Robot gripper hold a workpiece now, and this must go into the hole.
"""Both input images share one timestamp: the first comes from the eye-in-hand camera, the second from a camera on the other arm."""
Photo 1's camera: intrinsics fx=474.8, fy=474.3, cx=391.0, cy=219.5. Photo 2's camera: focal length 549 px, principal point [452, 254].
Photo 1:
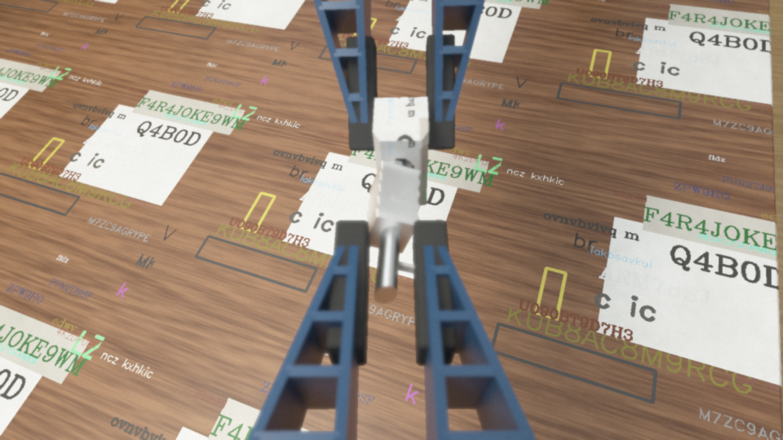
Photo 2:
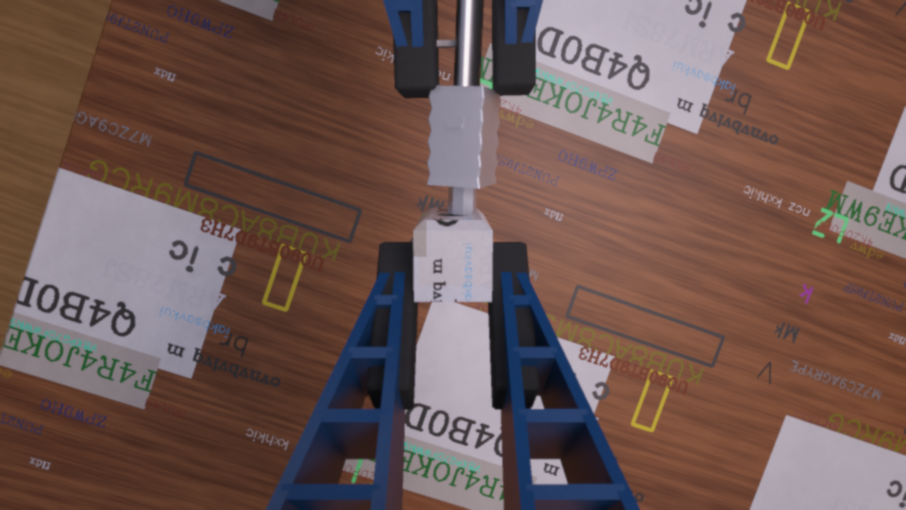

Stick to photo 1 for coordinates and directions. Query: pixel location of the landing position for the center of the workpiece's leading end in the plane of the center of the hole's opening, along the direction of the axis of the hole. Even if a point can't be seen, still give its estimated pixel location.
[395, 166]
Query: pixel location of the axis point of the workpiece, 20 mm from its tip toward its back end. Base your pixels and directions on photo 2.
[465, 116]
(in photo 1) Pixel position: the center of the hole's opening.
[401, 166]
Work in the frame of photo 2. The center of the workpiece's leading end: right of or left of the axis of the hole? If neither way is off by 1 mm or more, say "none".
Right
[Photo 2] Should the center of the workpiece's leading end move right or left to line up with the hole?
Left
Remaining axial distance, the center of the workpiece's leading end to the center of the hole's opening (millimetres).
0.3 mm
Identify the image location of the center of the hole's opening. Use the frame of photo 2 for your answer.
[453, 214]
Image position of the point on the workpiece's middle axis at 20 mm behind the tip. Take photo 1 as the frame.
[391, 219]
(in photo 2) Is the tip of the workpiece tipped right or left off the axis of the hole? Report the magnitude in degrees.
2 deg left
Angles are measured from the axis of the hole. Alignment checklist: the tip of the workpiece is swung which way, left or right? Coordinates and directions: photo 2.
left
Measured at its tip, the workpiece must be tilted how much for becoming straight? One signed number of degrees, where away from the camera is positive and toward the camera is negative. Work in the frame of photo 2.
-4°
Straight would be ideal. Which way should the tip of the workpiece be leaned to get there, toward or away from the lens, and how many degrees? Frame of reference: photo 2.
Toward the lens, 4°
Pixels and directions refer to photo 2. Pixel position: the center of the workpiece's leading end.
[461, 213]
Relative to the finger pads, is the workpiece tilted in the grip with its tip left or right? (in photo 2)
Left
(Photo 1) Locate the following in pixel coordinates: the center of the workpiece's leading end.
[395, 167]
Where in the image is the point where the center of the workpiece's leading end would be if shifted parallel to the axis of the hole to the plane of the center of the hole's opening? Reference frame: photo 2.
[461, 214]
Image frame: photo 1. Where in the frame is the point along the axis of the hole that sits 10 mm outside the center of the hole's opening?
[401, 192]
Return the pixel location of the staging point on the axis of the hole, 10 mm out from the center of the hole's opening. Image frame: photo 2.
[453, 167]
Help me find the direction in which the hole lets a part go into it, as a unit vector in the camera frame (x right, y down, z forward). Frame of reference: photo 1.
[0.02, -0.80, 0.60]
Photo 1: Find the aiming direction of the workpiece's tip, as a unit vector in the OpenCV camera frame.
[0.06, -0.76, 0.65]
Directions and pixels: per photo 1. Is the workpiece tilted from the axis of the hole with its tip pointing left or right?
Right
